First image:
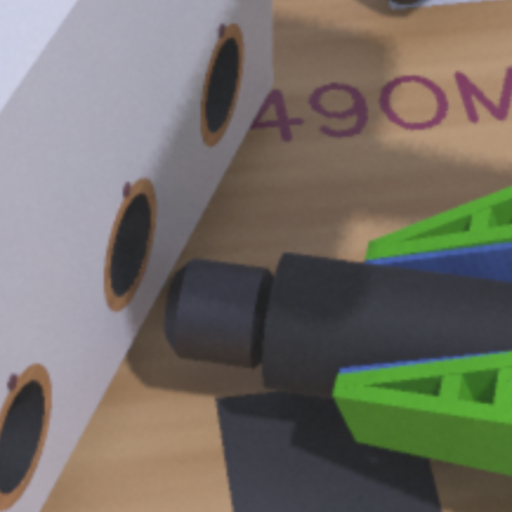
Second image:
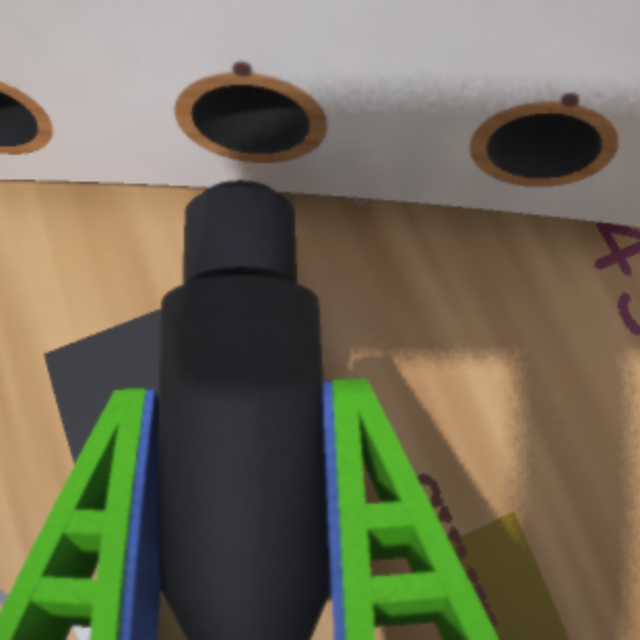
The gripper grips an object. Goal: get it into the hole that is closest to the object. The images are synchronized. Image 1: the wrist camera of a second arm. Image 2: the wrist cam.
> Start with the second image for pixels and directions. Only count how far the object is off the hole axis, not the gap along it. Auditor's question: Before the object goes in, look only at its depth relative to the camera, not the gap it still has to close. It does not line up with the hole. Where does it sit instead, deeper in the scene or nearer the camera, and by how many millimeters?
Deeper in the scene, 8.4 mm
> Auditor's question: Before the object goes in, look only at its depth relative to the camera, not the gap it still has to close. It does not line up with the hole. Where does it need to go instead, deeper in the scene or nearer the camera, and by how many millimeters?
Nearer the camera, 8.4 mm
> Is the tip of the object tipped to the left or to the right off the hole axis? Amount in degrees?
7.7° left
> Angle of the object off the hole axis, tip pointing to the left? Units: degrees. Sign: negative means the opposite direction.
+7.7
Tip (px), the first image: [172, 306]
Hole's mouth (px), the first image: [130, 244]
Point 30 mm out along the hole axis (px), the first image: [348, 296]
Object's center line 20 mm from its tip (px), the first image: [320, 326]
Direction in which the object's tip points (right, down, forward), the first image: [-0.98, -0.13, 0.14]
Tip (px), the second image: [239, 199]
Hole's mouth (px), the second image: [250, 121]
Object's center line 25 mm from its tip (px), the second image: [241, 399]
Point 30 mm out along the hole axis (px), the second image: [211, 372]
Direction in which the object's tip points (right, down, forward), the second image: [-0.05, -0.94, 0.34]
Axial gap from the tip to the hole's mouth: 6.0 mm
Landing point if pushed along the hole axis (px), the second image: [246, 158]
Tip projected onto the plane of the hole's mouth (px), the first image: [131, 296]
